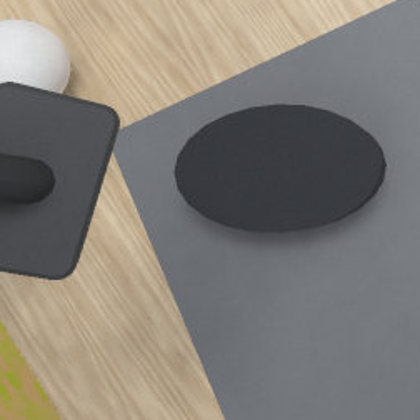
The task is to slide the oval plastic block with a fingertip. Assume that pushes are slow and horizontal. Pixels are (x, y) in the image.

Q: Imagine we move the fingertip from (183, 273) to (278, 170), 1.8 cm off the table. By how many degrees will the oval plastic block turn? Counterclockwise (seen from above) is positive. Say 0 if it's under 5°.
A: 0
